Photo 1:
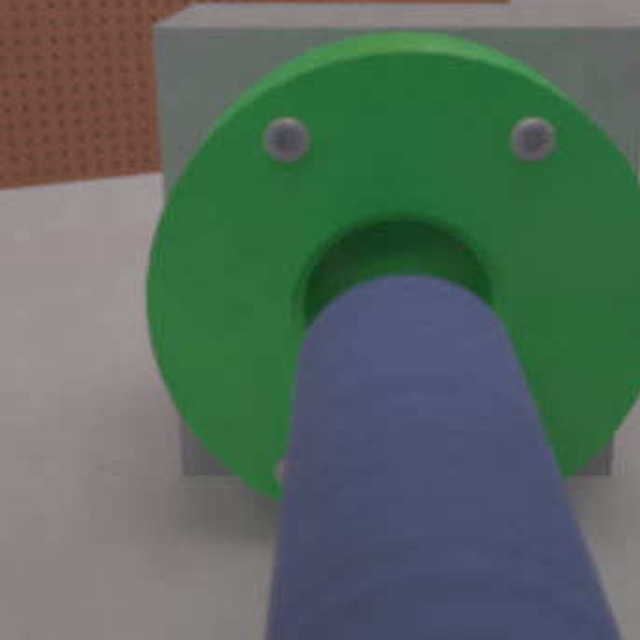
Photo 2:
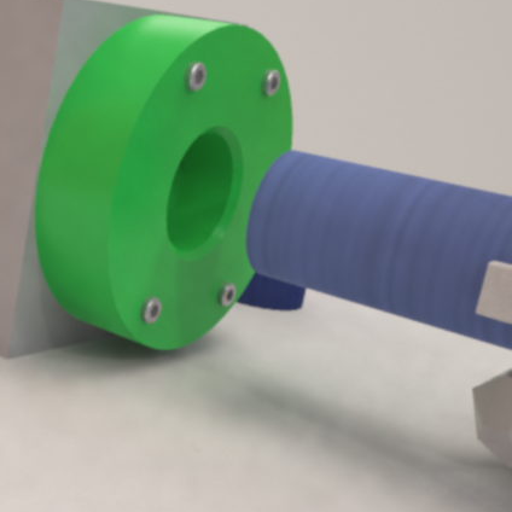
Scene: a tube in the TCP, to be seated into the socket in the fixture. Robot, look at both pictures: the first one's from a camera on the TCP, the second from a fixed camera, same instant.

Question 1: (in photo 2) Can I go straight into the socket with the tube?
Yes. It's lined up and straight, so guide it straight in.
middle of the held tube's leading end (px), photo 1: [405, 376]
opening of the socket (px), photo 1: [399, 314]
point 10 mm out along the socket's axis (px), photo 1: [402, 343]
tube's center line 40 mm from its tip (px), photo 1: [431, 588]
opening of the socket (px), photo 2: [206, 194]
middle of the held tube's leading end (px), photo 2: [279, 213]
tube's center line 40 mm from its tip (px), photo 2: [454, 258]
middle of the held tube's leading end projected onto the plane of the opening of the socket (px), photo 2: [206, 194]
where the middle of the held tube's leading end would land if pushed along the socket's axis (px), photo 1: [399, 314]
